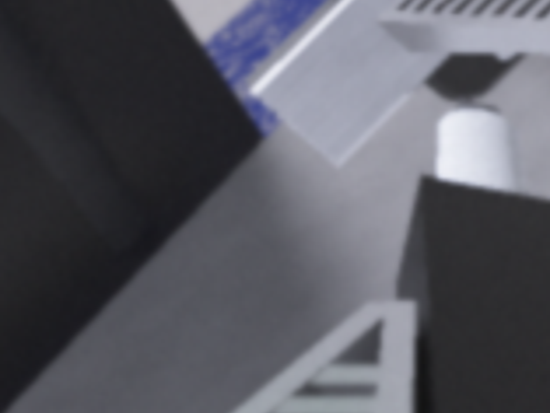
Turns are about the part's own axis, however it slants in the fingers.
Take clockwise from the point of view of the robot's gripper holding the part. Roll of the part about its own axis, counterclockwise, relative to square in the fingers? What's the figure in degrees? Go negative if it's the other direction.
-12.0
